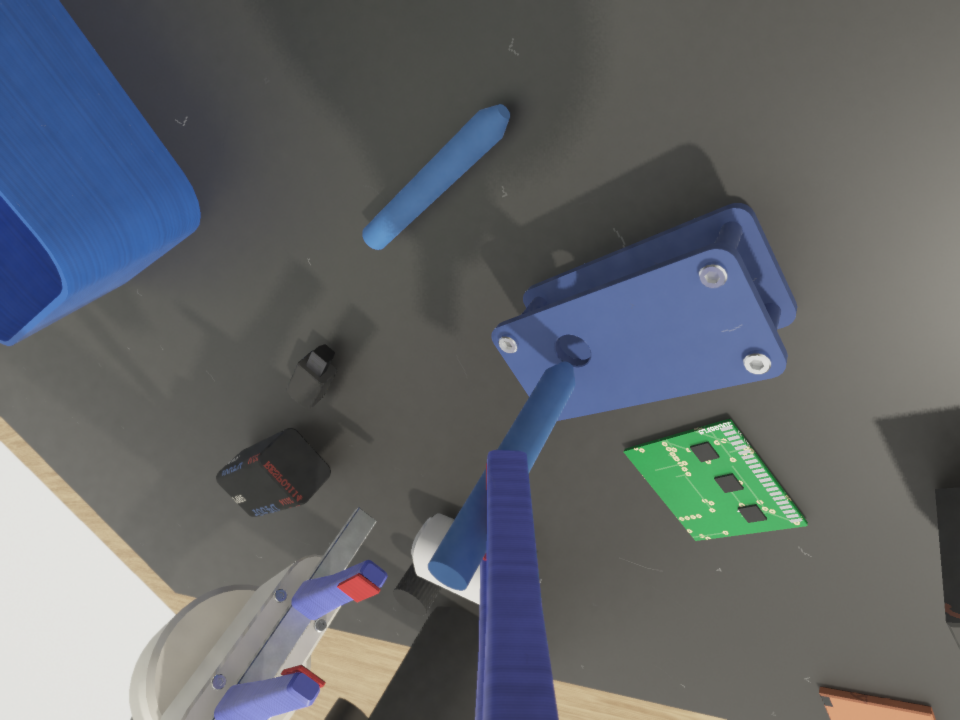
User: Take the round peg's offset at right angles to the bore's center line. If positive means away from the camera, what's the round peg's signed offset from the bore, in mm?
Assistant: +4.5 mm

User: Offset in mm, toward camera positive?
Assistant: -4.5 mm

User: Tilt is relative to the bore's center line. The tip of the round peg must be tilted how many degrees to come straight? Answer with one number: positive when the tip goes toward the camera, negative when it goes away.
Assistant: -2°

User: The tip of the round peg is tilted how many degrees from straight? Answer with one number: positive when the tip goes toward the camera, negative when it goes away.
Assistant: +2°

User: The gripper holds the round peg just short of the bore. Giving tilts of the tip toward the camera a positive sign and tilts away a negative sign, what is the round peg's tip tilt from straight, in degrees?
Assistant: +2°

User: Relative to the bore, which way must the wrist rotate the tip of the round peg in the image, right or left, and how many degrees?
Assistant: Right, 2 degrees

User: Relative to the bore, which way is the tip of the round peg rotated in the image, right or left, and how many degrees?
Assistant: Left, 2 degrees

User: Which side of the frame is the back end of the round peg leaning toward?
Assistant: Right
